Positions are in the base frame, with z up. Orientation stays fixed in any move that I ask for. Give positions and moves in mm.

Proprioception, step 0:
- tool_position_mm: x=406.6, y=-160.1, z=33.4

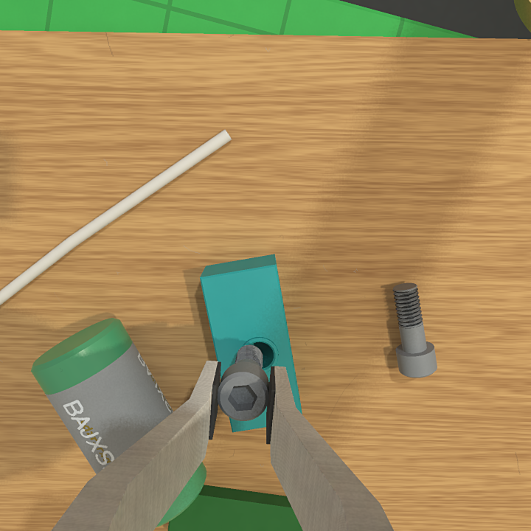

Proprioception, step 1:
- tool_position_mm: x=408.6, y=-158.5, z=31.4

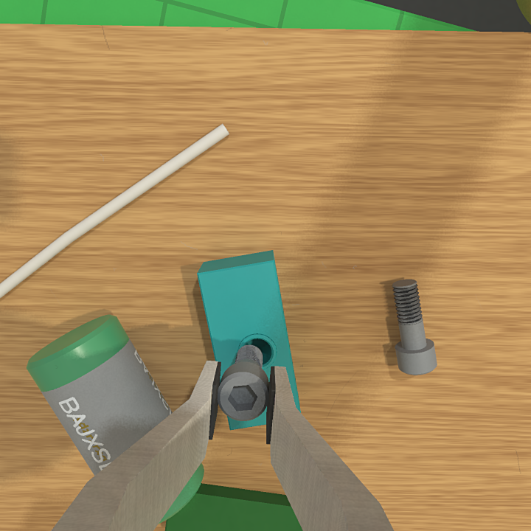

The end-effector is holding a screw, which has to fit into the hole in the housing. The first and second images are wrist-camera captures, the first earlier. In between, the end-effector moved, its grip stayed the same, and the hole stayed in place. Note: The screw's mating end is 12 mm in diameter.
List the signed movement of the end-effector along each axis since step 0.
x=2.0, y=1.6, z=-2.0
